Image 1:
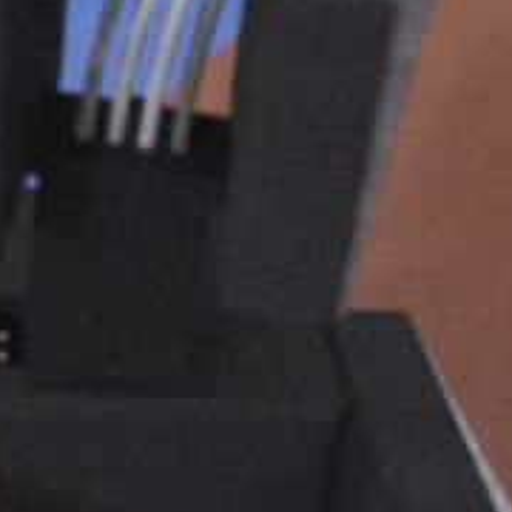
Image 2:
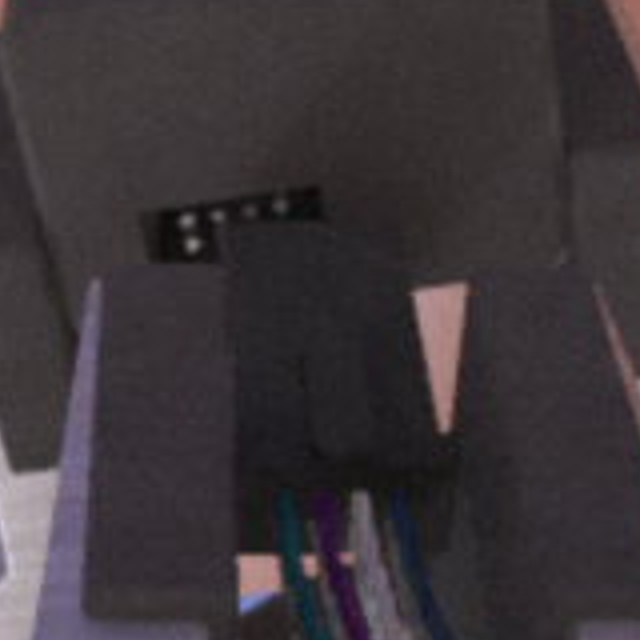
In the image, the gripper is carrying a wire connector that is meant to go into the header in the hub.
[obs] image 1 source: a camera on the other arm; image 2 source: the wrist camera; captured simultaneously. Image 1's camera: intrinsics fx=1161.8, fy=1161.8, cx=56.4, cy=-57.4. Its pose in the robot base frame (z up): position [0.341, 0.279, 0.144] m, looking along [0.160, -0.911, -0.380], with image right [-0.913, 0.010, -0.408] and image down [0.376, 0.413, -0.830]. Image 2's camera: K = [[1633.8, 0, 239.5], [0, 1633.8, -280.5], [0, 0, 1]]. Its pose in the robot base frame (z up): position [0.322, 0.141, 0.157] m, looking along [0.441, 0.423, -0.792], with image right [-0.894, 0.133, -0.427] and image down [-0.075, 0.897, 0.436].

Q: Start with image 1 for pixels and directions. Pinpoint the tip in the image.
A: (106,345)
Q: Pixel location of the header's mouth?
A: (44,330)
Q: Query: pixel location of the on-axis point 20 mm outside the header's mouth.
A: (63,88)
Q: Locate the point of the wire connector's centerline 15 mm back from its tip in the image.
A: (127,172)
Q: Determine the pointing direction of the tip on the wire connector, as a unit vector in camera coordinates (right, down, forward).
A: [-0.07, 0.90, 0.44]
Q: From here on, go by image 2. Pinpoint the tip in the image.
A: (308,257)
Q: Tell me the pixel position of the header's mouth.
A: (237,242)
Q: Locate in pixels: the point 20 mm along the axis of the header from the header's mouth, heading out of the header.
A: (251,511)
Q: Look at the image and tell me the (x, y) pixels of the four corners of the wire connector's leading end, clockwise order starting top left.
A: (223,218), (399,217), (390,294), (219,295)
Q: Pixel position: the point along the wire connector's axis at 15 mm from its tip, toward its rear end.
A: (332,459)
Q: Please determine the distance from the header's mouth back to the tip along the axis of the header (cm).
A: 0.04 cm
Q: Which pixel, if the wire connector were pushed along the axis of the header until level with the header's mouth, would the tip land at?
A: (307,252)
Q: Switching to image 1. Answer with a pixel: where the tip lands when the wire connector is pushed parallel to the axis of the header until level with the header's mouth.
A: (105,349)
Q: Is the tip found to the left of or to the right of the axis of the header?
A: Right
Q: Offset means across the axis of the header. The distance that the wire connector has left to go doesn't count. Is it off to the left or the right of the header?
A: right
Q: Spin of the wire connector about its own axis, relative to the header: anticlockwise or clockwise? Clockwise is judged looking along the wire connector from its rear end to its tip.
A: Clockwise
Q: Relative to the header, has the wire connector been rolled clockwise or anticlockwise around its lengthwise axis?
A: Clockwise
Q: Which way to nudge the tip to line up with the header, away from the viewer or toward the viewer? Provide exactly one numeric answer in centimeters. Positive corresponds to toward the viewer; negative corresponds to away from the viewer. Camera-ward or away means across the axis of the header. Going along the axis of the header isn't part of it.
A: -0.12
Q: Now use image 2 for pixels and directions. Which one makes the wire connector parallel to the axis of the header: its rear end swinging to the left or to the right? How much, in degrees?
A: Left, 1°
